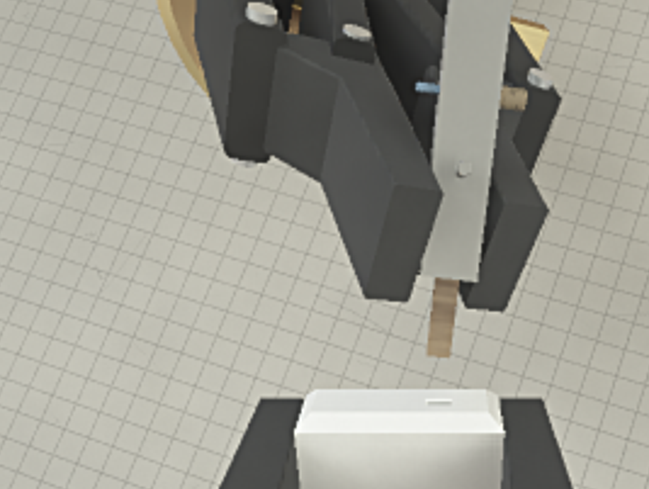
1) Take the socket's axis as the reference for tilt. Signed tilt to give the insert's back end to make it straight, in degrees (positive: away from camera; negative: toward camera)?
-17°
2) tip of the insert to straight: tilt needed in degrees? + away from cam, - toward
+17°
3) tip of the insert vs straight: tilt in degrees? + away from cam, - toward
-17°
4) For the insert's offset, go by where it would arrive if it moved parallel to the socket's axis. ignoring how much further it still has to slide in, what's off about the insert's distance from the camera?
it's too far
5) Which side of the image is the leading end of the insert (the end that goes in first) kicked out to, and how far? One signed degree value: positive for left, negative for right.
6°
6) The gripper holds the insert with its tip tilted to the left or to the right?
The tip is tilted to the left.
